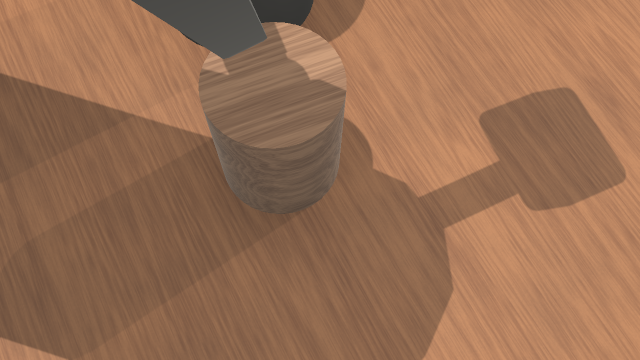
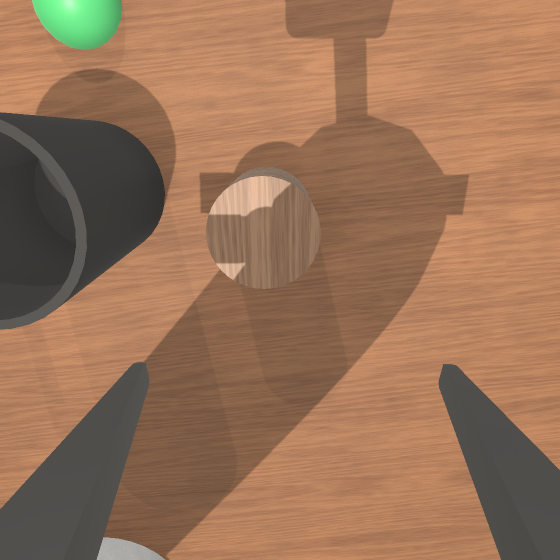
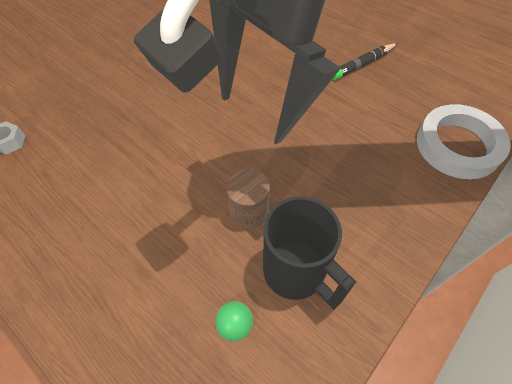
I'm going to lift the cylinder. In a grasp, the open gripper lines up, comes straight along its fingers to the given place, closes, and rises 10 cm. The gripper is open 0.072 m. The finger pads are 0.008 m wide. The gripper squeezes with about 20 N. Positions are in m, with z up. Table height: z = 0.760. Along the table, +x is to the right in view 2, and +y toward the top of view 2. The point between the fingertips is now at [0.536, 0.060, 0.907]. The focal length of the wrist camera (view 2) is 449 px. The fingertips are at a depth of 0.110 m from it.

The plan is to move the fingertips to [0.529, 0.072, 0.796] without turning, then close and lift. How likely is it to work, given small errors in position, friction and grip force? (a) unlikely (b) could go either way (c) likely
c

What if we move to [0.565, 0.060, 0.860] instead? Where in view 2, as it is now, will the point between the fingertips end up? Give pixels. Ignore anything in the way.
[375, 303]

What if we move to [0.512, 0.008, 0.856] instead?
[227, 423]

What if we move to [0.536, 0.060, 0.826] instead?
[288, 274]

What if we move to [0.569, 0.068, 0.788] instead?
[354, 236]
